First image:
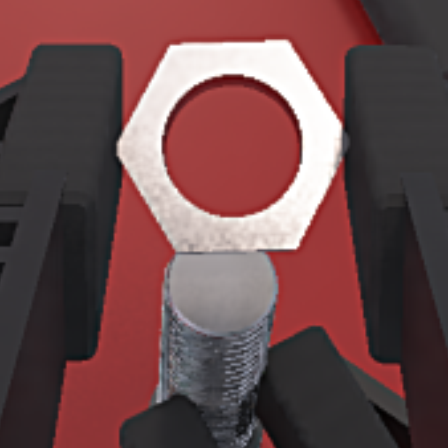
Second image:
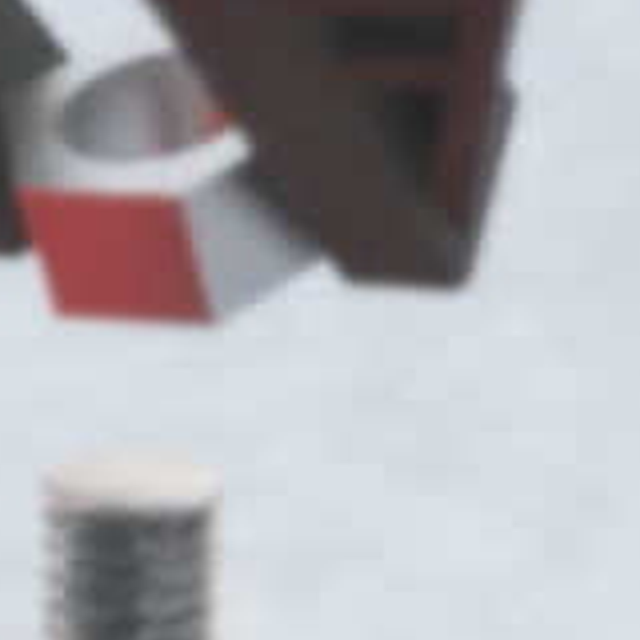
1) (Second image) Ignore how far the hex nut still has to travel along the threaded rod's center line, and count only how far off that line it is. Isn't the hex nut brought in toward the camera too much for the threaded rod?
No

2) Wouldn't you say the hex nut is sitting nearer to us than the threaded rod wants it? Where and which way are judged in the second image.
No

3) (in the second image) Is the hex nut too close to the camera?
No.

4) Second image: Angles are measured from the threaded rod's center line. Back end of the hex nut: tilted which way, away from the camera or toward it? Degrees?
Toward the camera, 19.7°

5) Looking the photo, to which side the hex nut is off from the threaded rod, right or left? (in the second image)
Right

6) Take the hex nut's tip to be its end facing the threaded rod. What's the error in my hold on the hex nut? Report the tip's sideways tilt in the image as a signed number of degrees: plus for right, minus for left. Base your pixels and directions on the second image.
13.0°

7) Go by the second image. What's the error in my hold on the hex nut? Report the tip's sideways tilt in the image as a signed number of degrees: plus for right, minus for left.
13.0°

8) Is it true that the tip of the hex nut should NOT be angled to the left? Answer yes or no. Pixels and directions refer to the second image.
no
